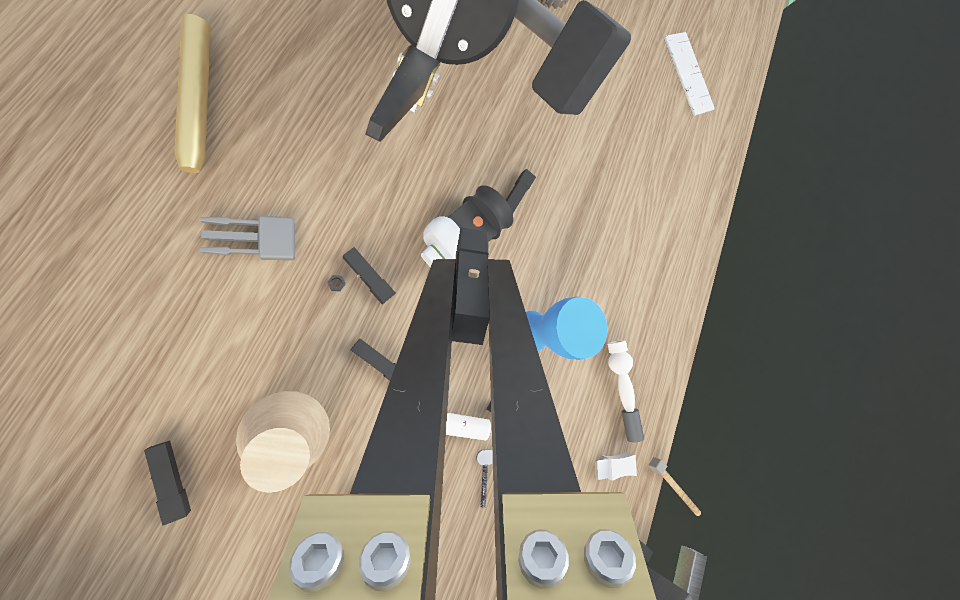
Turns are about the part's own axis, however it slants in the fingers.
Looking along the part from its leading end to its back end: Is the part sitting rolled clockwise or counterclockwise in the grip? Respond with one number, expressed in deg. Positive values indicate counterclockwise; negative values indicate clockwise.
10

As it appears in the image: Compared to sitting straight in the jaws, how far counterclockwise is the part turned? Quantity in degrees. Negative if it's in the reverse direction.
-10
